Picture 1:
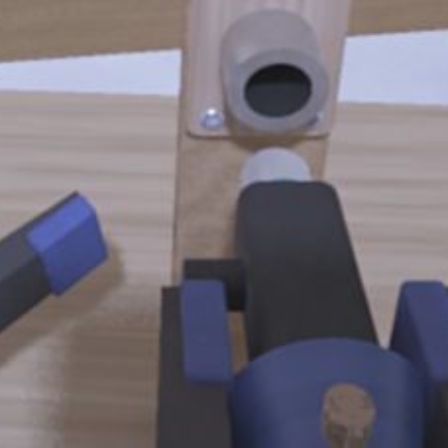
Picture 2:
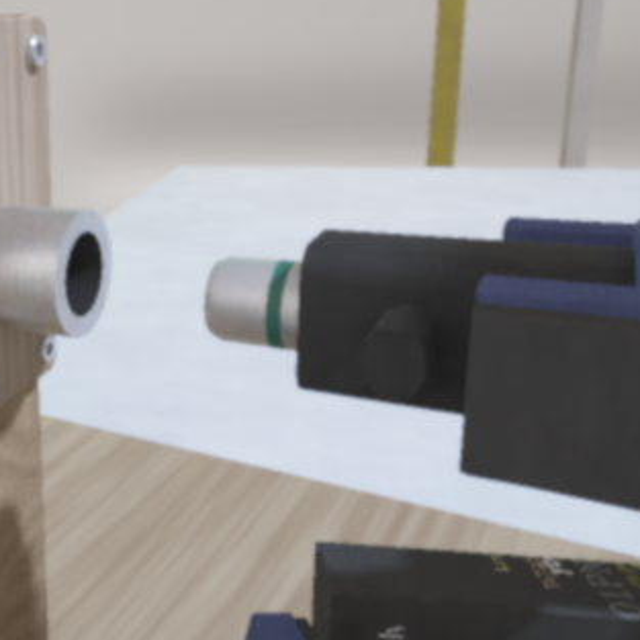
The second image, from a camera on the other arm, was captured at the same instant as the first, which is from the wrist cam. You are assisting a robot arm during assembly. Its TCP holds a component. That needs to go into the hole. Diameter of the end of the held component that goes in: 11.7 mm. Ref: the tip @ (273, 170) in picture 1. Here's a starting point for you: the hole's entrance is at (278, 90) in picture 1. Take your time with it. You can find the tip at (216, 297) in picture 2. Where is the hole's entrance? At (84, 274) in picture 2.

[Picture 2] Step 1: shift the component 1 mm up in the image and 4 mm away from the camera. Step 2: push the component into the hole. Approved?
Yes. It's already straight, so go ahead.
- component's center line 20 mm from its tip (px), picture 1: (292, 262)
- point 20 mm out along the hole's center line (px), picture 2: (214, 287)
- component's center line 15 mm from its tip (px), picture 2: (334, 310)
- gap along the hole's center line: 22 mm
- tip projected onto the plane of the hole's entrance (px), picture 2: (73, 281)
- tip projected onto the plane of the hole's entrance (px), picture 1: (257, 91)
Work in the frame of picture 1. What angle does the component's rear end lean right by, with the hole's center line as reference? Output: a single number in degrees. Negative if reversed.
0
